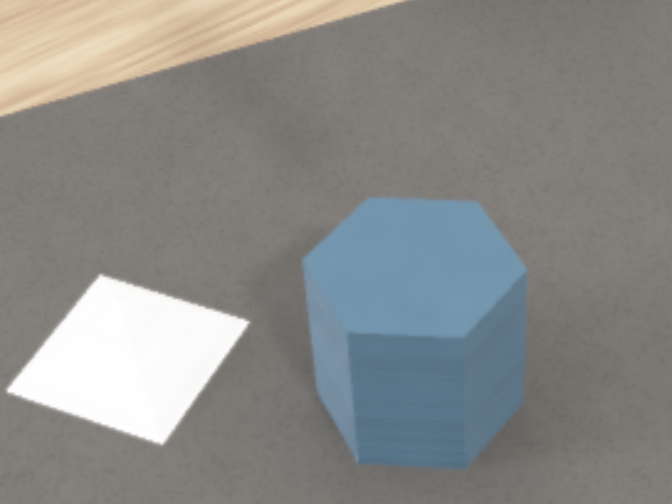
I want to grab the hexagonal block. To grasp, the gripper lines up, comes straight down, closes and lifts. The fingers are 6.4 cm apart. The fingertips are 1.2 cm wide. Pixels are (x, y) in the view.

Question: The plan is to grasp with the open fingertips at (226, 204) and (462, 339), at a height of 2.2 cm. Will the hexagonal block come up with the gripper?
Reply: No
